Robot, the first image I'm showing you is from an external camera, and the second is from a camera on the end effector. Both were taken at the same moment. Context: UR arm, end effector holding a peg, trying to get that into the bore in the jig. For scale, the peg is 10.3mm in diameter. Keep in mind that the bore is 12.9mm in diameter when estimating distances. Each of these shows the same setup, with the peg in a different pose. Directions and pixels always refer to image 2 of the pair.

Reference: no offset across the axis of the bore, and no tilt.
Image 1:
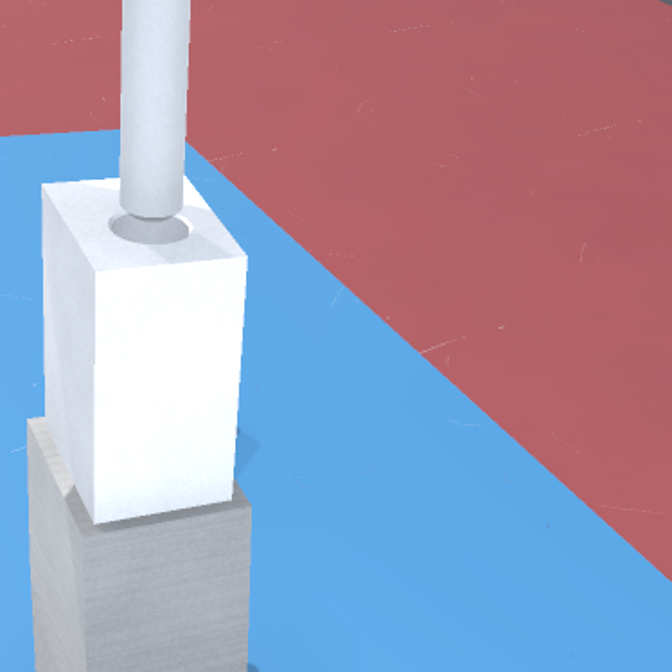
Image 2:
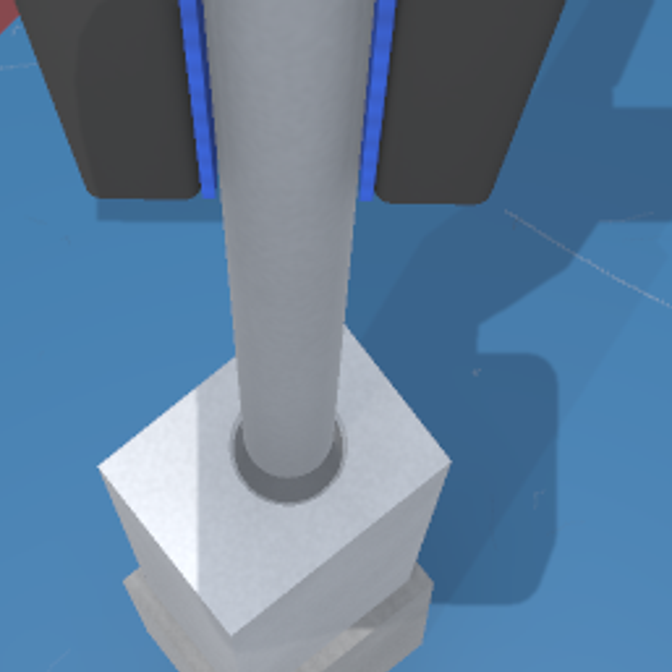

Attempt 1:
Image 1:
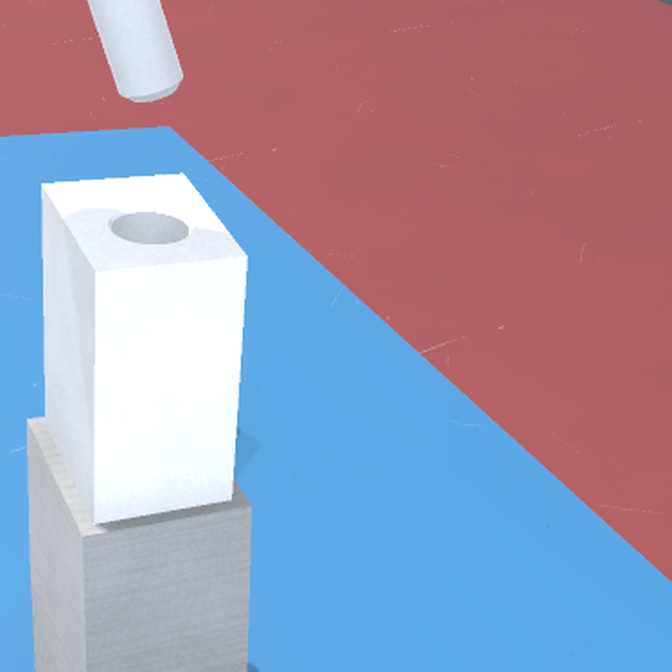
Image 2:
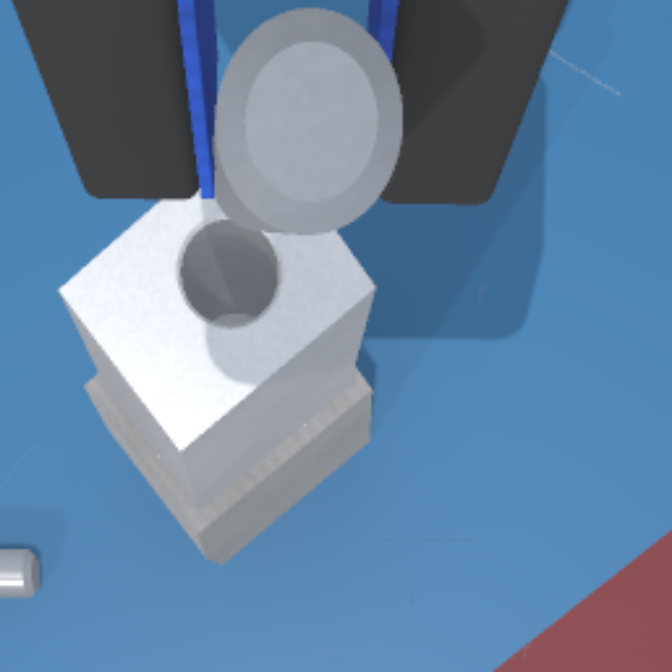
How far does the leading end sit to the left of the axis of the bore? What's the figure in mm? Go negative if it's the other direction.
-4
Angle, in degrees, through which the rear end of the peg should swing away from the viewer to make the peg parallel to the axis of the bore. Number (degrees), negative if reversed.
+20
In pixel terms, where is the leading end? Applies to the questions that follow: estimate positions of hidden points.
(258, 176)
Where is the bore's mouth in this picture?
(229, 271)
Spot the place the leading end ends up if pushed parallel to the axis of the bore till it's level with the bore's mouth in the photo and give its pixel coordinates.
(258, 259)

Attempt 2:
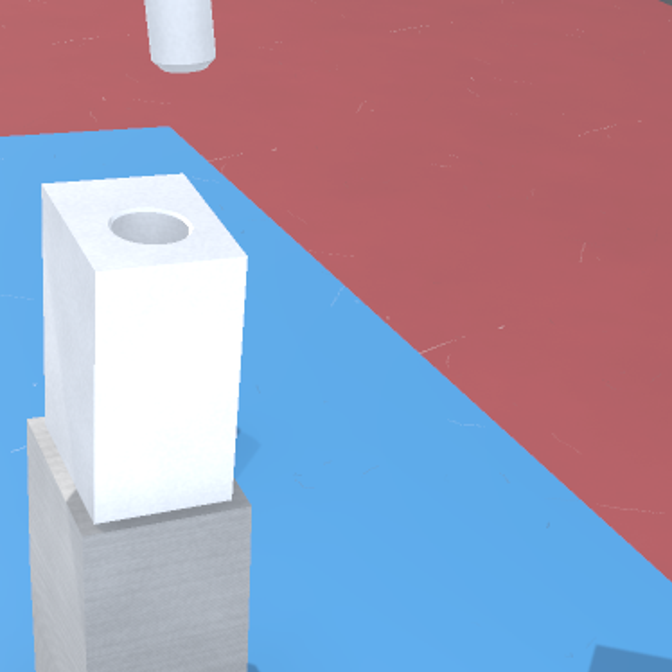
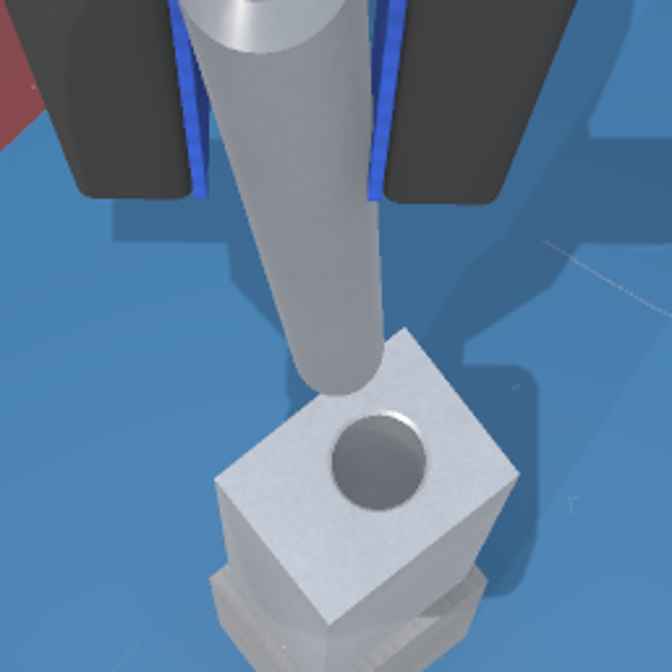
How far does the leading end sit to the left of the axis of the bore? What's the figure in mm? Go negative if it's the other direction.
+7
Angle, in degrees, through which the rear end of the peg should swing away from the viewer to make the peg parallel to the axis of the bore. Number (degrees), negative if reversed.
+11
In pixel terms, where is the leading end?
(338, 351)
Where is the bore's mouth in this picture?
(379, 460)
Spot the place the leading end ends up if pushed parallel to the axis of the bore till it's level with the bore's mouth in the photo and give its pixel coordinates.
(330, 441)

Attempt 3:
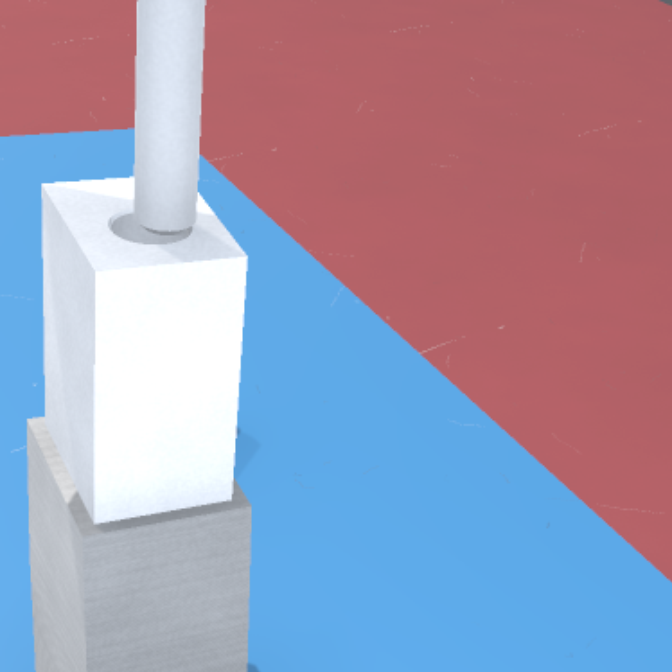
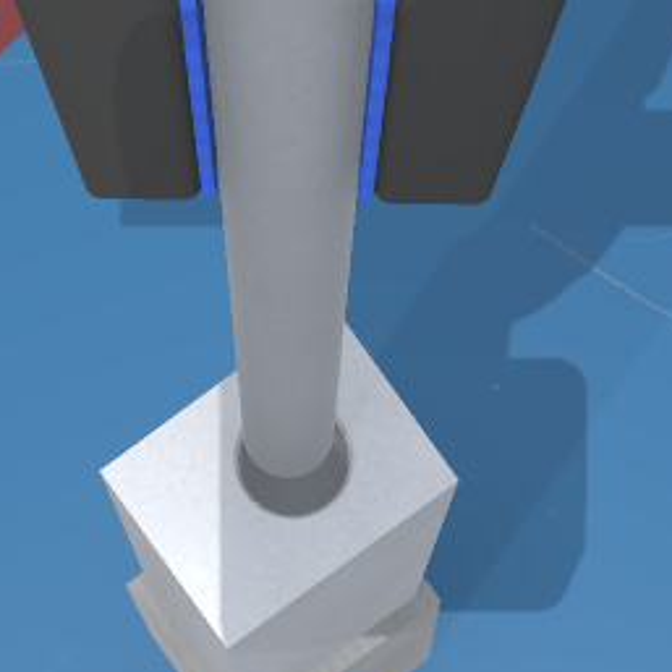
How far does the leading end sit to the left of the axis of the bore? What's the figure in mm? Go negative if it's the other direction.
+1
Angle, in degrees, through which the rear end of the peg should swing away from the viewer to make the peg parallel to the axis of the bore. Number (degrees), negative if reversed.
0
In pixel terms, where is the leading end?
(288, 437)
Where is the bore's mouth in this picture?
(293, 458)
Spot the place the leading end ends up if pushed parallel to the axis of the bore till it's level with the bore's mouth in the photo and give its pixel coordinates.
(288, 438)

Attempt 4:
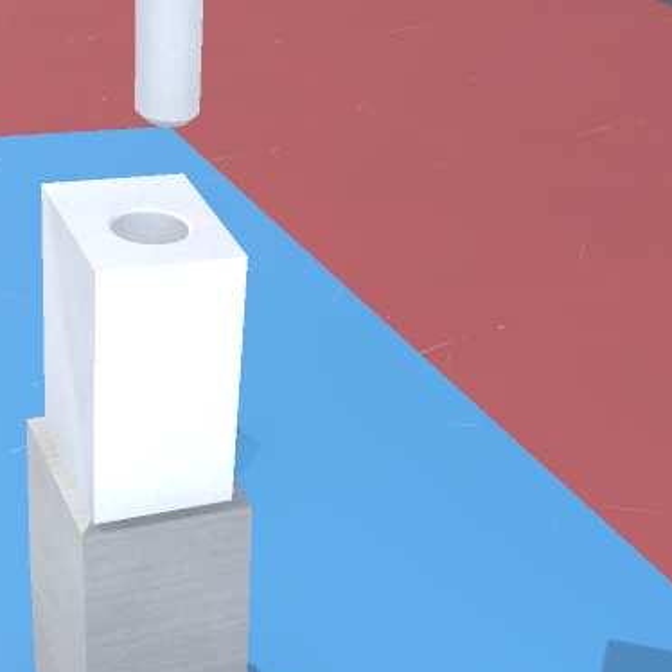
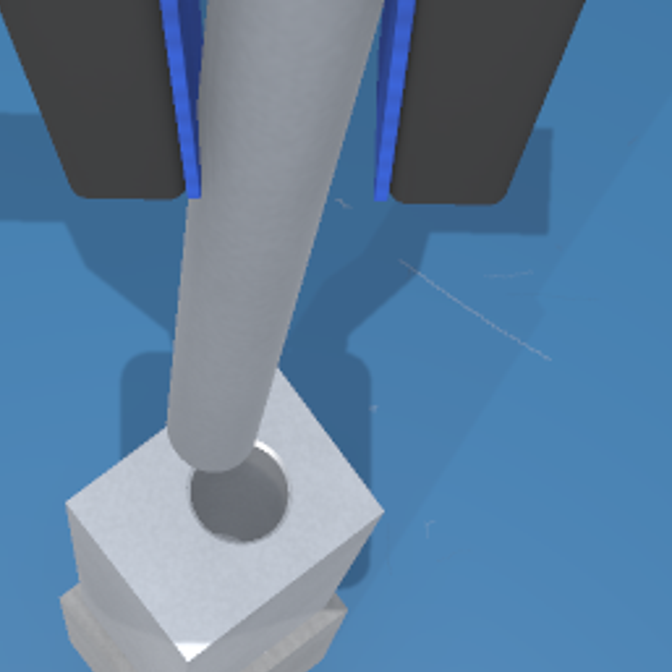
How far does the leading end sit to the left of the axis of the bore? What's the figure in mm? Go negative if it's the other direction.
+5
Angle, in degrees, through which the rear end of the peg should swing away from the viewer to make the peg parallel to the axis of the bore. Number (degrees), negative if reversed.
0
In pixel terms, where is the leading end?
(211, 431)
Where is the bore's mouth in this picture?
(239, 491)
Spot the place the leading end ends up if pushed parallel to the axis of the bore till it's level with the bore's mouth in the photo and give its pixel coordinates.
(202, 485)

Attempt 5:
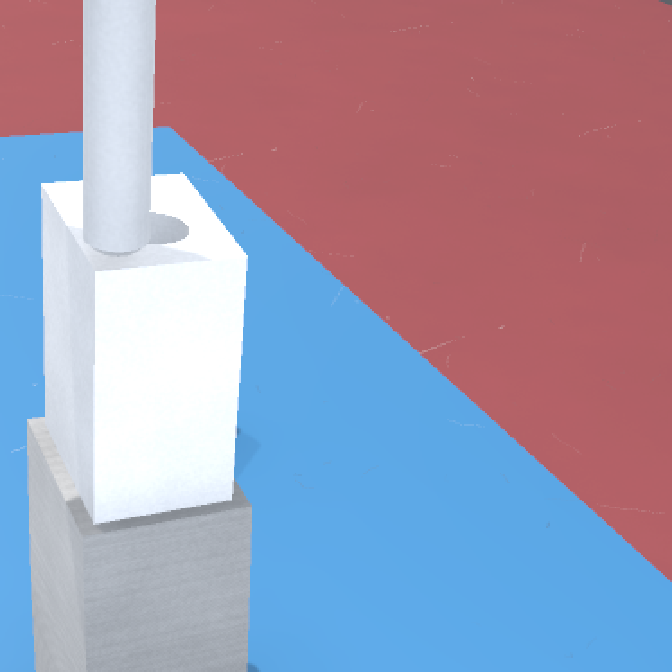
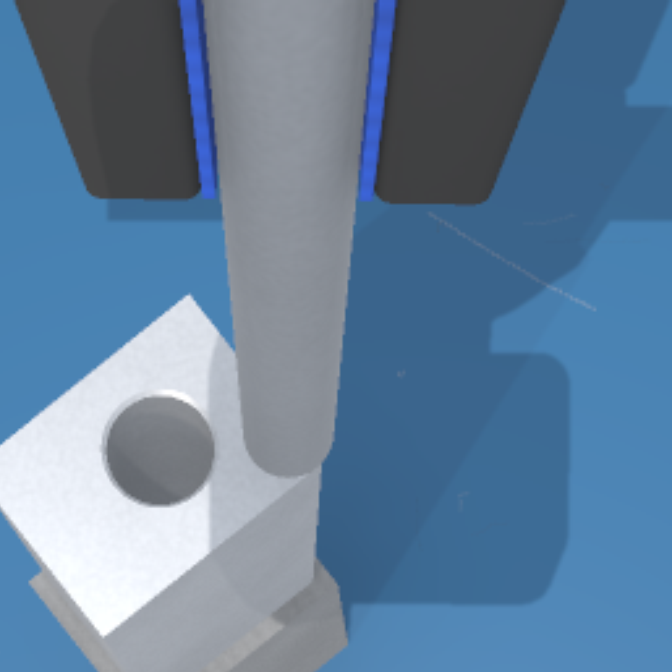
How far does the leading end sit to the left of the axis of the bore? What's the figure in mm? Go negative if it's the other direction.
-15
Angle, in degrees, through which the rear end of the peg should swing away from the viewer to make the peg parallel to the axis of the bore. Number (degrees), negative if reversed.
0
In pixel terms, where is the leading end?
(288, 437)
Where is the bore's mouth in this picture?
(159, 448)
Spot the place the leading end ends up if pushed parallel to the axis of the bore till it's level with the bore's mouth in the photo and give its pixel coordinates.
(288, 448)
